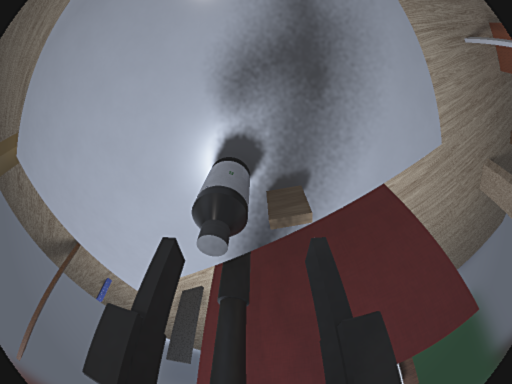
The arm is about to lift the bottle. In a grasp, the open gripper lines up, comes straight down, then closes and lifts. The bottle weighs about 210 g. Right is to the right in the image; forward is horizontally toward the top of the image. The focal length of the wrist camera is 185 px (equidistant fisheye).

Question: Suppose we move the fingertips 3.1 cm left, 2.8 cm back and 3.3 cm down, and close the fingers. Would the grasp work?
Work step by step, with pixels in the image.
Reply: Open fingertips: (169, 240) and (259, 243)
Their height above the table: 13.1 cm
Way in: clear.
The fingers overlap it by 0.5 cm from their tips.
Width at the pads: 2.7 cm
Once gripped, the pads press on it head-on.
Weight: about 210 g
Center of mass: (224, 196), 0.0 cm horizontally from the middle of where it's gripped
The pads can hold that.
Answer: Yes

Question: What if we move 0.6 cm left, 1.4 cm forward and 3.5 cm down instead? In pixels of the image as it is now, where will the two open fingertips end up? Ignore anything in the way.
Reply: (184, 202) and (293, 201)

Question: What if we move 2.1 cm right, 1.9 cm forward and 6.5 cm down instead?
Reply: (222, 178) and (317, 177)
